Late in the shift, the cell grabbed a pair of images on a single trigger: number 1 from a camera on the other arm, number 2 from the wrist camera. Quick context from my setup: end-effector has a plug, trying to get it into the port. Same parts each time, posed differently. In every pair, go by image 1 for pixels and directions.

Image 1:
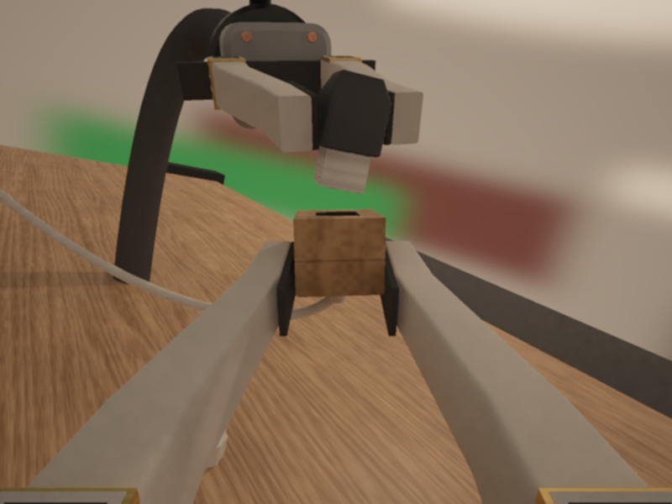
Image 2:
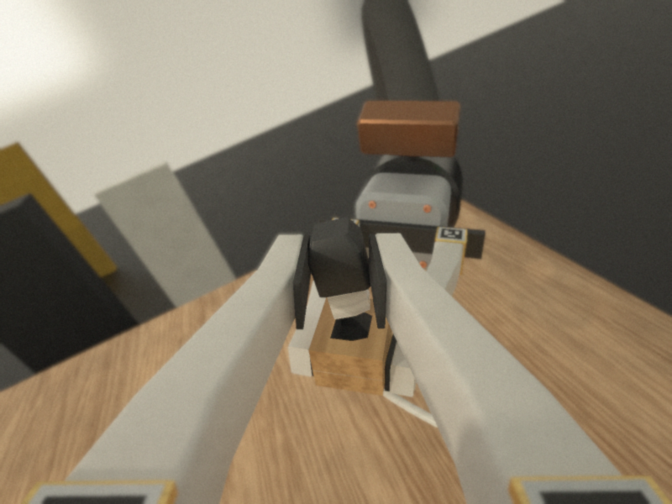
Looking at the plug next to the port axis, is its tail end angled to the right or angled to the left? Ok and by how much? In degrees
Right, 12°

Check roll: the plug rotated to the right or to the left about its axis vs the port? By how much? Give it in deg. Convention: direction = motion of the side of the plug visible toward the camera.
Right, 12°

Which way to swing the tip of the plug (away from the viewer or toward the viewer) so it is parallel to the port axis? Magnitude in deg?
Toward, 6°

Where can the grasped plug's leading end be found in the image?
[336, 186]

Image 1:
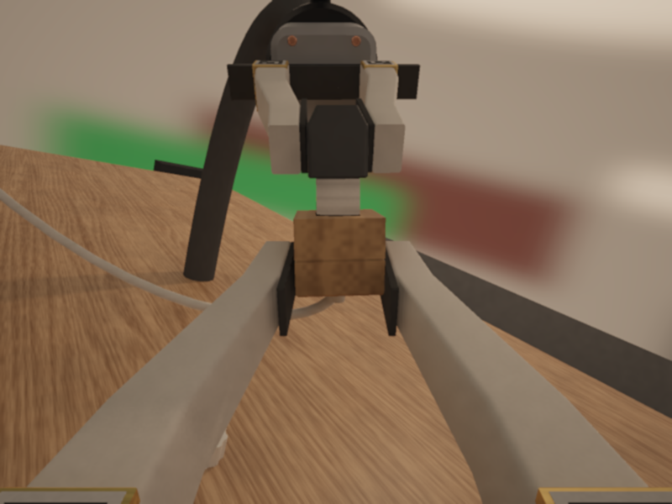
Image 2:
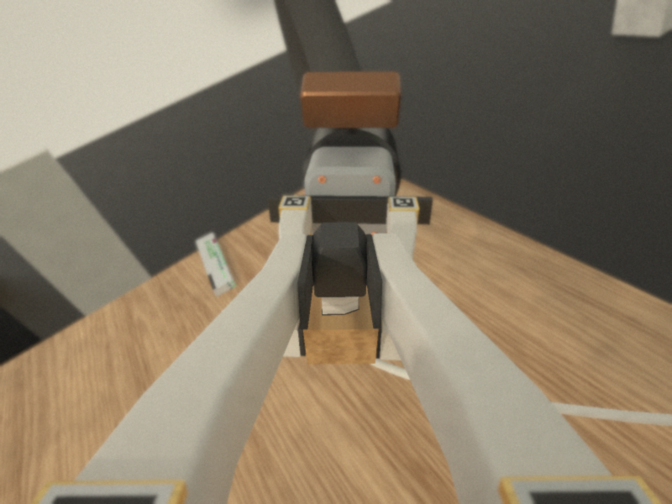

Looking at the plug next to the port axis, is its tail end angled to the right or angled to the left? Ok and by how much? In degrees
0°

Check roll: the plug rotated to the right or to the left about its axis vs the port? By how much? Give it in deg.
0°

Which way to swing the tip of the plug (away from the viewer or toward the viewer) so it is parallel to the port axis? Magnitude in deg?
0°

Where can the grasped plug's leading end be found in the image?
[337, 213]

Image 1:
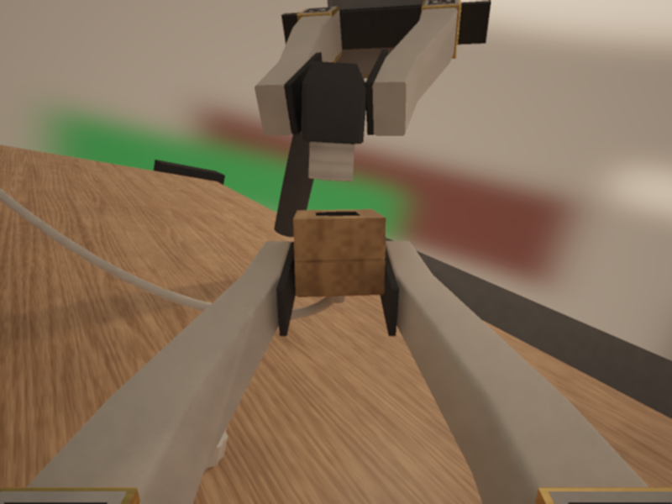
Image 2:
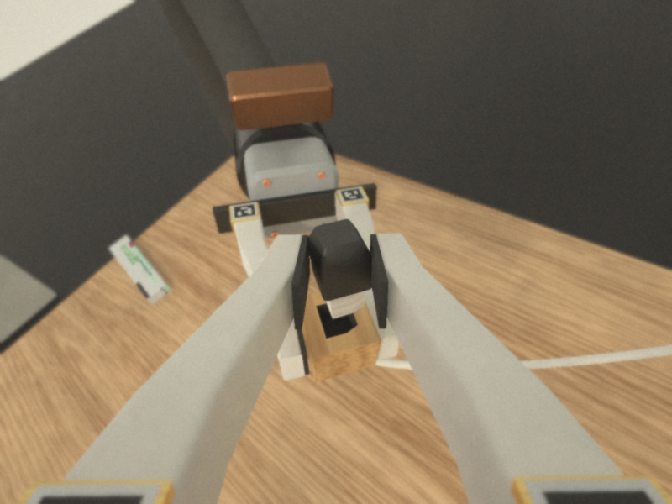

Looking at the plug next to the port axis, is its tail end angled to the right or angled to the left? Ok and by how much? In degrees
Right, 4°

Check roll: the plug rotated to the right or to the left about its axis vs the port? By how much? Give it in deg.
0°

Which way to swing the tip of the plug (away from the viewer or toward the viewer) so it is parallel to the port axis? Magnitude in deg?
Toward, 11°

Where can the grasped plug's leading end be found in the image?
[329, 175]

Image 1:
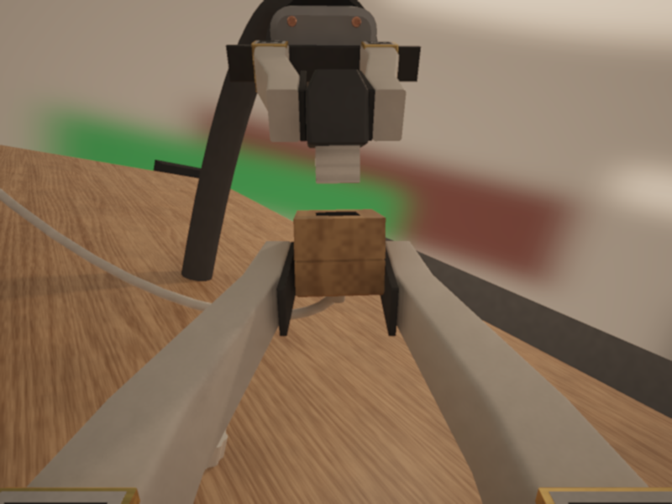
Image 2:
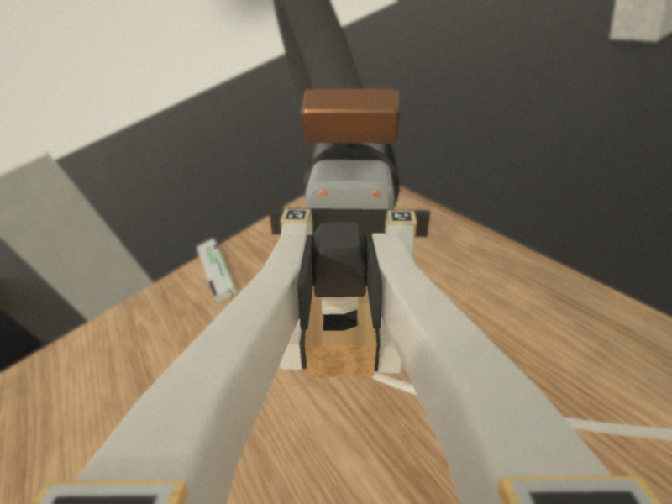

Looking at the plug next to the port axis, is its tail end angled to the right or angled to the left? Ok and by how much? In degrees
0°

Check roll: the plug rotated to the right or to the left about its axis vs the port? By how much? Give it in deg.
0°

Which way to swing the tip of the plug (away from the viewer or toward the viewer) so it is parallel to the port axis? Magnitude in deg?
0°

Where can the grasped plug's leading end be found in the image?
[336, 182]

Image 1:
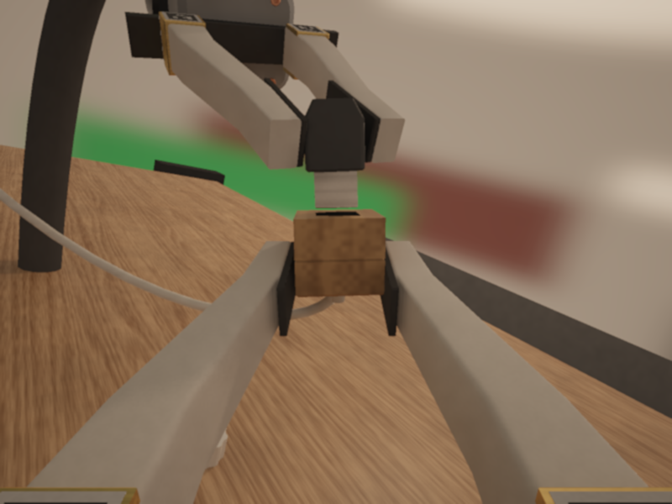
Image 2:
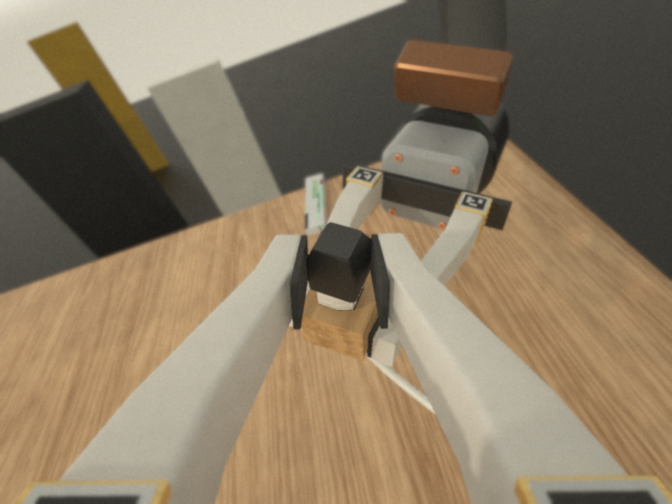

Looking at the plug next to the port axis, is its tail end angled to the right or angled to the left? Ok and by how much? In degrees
Left, 1°

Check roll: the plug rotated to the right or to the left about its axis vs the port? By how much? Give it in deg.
Left, 1°

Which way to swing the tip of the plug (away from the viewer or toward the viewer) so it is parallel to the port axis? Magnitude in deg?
0°

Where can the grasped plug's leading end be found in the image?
[335, 206]
